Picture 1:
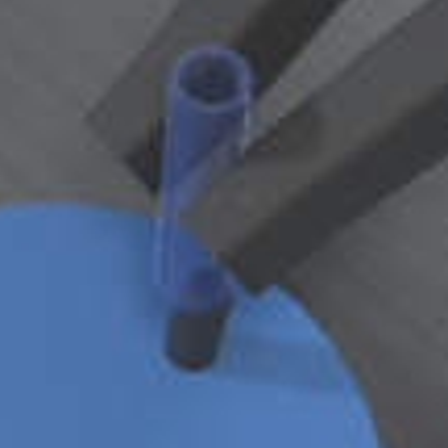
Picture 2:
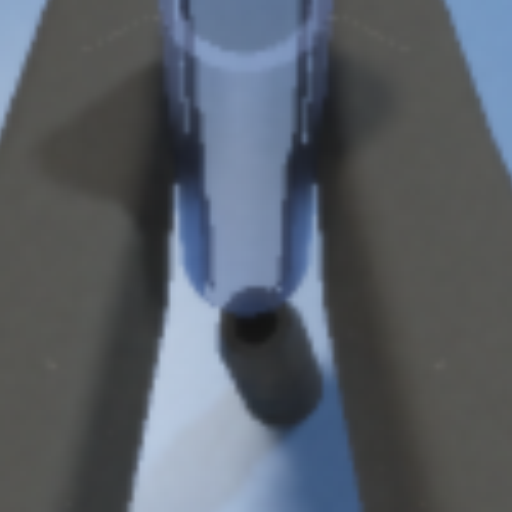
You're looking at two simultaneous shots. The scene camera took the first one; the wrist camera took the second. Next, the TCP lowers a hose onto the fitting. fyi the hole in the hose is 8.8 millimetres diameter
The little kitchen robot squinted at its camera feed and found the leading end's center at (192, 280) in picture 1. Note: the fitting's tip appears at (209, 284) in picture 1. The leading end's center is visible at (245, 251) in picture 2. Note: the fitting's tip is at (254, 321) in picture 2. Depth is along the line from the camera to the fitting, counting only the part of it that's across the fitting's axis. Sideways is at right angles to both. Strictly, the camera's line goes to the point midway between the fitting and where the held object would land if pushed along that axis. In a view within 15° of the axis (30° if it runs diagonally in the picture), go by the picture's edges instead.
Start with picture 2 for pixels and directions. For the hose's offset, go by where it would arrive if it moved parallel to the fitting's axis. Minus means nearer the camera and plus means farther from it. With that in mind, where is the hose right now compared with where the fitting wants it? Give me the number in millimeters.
+4 mm
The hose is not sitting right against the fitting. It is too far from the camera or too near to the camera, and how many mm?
Too far from the camera, by 4 mm.
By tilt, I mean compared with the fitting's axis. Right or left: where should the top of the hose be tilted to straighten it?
left
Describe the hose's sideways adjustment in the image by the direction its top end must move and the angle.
Left, 7.3°
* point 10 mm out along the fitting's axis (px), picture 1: (219, 252)
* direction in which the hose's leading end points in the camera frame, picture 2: [0.00, 0.56, 0.83]
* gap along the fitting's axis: 6 mm
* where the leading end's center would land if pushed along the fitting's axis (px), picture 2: (254, 274)
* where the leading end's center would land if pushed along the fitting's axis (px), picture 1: (187, 299)
